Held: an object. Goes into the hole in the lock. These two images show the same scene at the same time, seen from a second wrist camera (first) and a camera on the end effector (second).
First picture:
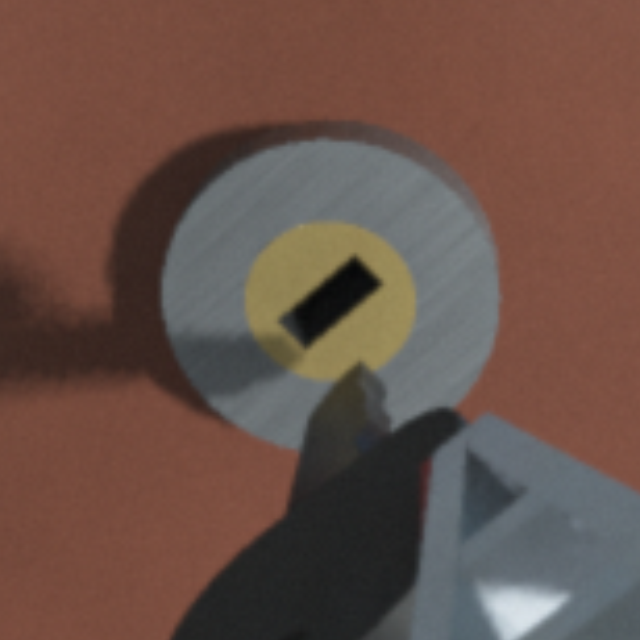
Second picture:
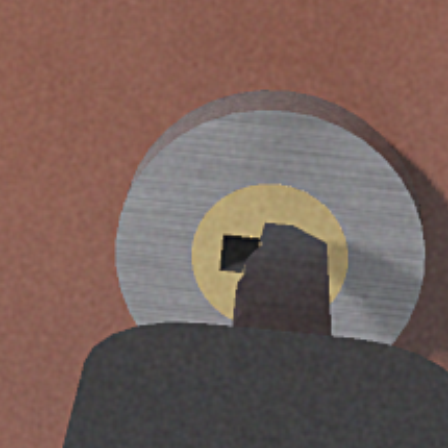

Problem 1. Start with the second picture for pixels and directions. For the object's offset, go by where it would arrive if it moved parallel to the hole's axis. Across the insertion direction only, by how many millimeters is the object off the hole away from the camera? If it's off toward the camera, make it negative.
-5 mm

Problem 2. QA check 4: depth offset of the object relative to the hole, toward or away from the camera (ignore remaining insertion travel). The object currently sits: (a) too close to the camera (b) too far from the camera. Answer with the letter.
a

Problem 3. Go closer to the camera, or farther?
Farther.

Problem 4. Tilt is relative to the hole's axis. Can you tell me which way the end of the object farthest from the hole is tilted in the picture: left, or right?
Right
